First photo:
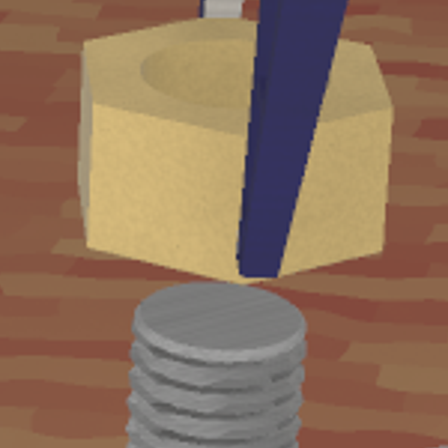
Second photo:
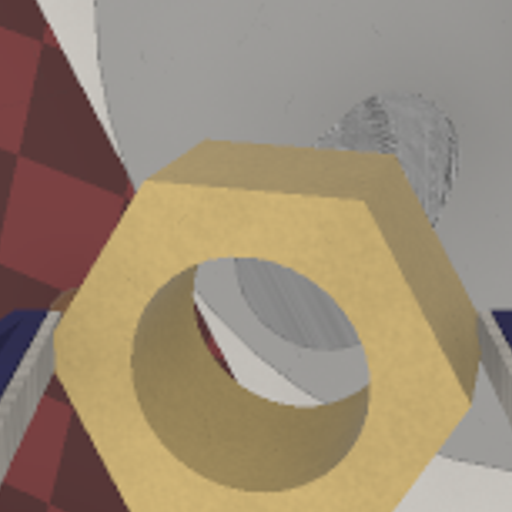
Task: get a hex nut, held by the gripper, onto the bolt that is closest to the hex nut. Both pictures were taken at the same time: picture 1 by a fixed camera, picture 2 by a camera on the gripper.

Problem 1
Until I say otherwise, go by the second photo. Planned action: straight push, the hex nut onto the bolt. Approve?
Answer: Yes. It's lined up and straight, so guide it straight on.
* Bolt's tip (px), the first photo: (220, 315)
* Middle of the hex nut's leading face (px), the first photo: (226, 216)
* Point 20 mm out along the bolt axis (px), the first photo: (229, 178)
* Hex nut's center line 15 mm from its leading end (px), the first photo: (232, 112)
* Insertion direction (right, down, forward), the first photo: [-0.02, 0.93, 0.38]
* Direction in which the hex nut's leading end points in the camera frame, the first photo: [-0.02, 0.93, 0.38]
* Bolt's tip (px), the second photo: (318, 267)
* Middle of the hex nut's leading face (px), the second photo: (294, 306)
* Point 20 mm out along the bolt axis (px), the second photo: (281, 322)
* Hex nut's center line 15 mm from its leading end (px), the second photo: (261, 355)
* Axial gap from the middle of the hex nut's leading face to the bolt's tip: 14.6 mm
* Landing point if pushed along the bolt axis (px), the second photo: (320, 267)
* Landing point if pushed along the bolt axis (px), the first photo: (220, 316)
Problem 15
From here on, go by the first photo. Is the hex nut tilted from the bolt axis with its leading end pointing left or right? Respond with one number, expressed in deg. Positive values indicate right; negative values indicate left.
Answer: 0
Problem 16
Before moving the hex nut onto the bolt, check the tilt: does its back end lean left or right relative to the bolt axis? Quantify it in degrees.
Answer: 0°
